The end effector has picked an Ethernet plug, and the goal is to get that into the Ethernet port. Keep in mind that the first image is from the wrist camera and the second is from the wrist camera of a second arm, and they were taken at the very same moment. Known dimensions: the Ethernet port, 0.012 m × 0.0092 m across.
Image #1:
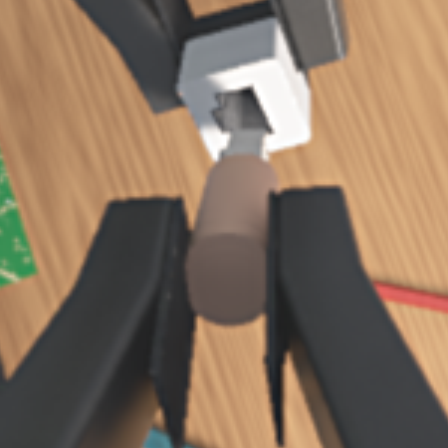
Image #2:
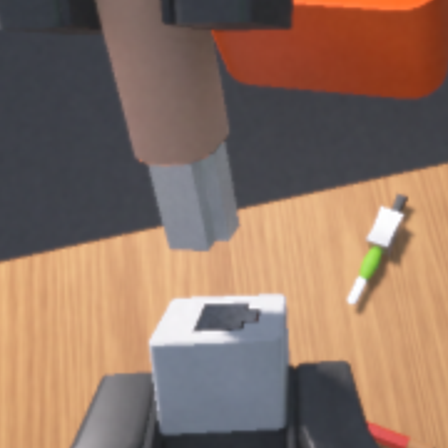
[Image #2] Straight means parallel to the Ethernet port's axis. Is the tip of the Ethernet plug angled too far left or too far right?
Too far right
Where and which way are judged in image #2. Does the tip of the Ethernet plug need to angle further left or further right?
Further left
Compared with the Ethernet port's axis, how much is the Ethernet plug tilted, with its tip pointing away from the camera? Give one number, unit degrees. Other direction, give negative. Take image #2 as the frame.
14
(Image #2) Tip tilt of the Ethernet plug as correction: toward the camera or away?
As correction, the tip should be tilted 14° toward the camera.
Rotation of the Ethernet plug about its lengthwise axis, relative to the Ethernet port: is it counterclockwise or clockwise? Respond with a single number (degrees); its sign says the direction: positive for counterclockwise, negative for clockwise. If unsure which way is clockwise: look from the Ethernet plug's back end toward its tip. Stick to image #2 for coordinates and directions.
-15
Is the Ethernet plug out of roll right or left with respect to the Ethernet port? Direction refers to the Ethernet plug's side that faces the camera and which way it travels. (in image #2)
Left
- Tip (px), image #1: (250, 157)
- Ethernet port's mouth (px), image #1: (245, 114)
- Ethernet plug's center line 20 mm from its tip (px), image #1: (241, 209)
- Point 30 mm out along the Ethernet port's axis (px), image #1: (236, 218)
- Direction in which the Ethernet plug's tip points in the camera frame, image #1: [-0.10, -0.38, 0.92]
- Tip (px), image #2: (202, 233)
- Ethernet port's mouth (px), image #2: (222, 316)
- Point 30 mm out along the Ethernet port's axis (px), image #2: (206, 136)
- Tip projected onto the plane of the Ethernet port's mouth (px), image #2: (210, 317)
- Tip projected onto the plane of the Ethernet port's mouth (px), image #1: (254, 111)
